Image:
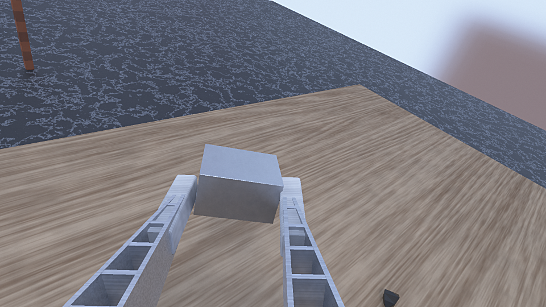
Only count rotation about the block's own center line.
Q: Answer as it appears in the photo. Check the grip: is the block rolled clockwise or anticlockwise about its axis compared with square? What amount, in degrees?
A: clockwise, 12.1 degrees
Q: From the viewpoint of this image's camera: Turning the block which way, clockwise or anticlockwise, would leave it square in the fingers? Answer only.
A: anticlockwise
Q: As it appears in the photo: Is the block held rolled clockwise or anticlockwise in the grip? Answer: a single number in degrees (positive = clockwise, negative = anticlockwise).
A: 12.1
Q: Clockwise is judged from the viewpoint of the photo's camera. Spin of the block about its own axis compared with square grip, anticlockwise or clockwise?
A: clockwise
